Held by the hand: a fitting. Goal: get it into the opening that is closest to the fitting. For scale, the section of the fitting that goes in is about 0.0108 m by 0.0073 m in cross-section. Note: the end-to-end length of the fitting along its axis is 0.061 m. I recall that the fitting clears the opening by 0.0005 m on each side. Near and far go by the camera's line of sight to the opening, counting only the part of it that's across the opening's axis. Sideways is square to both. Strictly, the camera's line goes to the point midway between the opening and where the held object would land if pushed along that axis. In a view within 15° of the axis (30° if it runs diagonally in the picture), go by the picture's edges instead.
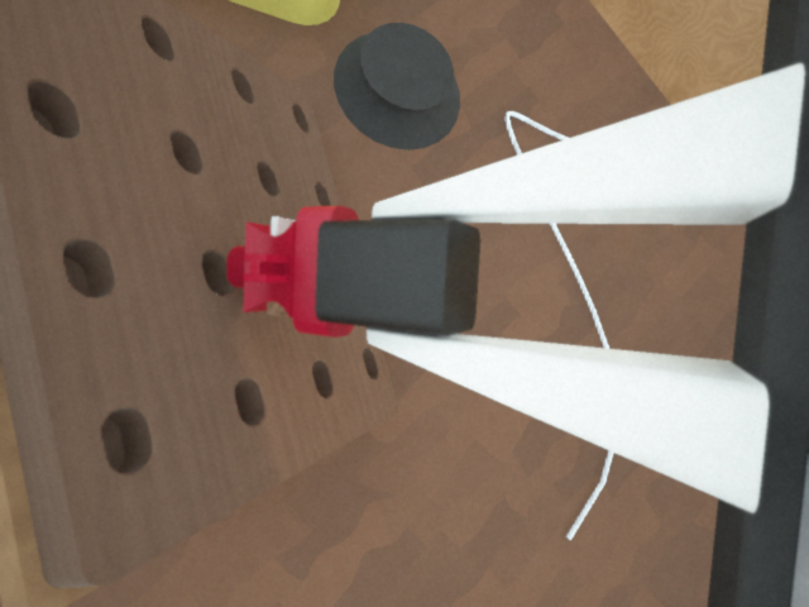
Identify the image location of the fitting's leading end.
x=237, y=266
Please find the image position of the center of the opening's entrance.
x=218, y=272
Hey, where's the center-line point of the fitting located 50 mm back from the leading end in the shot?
x=411, y=276
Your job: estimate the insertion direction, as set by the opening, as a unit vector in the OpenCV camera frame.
[-0.86, 0.30, 0.41]
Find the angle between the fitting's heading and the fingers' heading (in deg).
0°
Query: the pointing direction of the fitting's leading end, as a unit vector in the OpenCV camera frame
[-0.89, -0.08, 0.45]
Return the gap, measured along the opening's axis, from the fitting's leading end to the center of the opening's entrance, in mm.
3.4 mm
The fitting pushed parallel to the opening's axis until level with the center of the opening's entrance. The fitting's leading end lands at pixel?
x=228, y=271
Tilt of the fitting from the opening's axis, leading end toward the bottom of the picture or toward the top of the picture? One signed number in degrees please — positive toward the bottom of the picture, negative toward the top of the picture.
-20
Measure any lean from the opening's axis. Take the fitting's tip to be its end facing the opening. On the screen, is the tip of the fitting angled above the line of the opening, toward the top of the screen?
Yes
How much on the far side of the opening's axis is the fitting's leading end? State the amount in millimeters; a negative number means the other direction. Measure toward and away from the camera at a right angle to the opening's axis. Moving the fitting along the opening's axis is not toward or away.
3.3
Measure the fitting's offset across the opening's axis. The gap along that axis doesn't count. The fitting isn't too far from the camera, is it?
Yes, it is.
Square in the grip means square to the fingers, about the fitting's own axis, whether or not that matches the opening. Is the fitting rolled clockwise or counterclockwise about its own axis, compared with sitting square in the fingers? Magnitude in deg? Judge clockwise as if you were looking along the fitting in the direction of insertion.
0°
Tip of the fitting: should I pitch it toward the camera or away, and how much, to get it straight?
Toward, 10°
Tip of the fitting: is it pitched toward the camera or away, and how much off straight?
Away, 10°
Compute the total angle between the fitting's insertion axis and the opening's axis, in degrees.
22°
